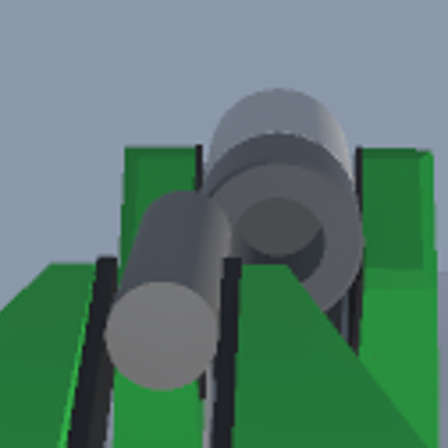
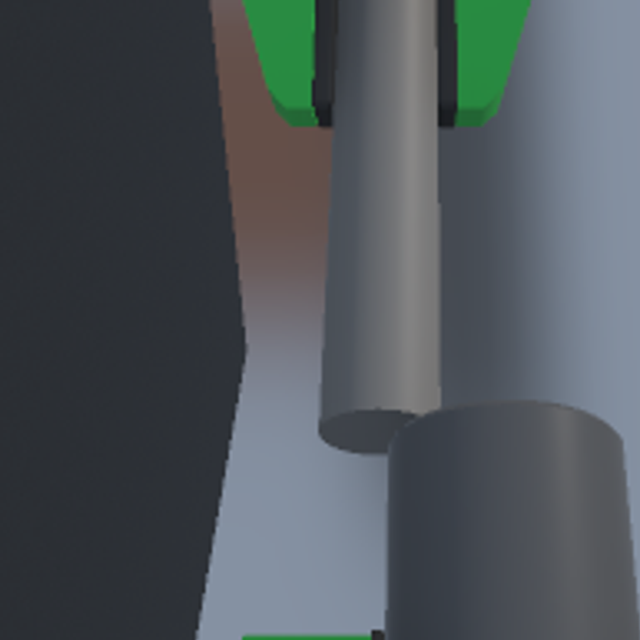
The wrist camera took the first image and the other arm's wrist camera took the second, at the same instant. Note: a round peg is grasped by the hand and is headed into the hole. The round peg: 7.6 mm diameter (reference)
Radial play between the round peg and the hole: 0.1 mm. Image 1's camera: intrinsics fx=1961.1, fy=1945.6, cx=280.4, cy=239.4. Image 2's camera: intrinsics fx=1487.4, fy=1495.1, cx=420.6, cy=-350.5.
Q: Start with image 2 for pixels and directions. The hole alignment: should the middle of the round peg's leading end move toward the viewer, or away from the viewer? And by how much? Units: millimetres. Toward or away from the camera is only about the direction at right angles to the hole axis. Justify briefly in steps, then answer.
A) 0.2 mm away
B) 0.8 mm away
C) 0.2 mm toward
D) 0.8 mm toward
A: Image 2: tip at (379, 432), hole at (505, 443)
Image 1: tip at (184, 234), hole at (278, 243)
Let g be the gap along the axis, d the offset away from image 2's camera, and s the offset to the right in image 2
s ≈ -7.8 mm
In image 2 it looks 0.7 mm out along the axis: 0.94 g - 0.33 d - 0.01 s = 0.7
In image 1 it looks -0.7 mm out along the axis: 0.22 g - 0.98 d + 0.02 s = -0.7
Solving: g = 0.9 mm, d = 0.8 mm
=> D
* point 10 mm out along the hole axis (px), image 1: (277, 271)
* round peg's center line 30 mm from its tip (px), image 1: (163, 328)
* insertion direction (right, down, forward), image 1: [0.00, -0.22, 0.98]
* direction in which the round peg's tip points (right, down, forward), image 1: [0.00, -0.22, 0.98]
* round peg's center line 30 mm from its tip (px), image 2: (387, 16)
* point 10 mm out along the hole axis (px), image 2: (499, 281)
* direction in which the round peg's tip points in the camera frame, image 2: [0.00, 0.68, -0.73]
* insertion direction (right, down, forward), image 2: [0.00, 0.68, -0.73]
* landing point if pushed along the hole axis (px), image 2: (379, 448)
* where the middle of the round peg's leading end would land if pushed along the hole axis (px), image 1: (185, 232)

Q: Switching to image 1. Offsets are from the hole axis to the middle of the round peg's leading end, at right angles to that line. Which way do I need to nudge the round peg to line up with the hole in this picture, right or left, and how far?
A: Right, 7.7 mm

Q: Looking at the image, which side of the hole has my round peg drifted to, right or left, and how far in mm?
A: Left, 7.7 mm

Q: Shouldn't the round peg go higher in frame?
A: No

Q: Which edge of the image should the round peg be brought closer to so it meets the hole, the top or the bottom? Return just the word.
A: bottom
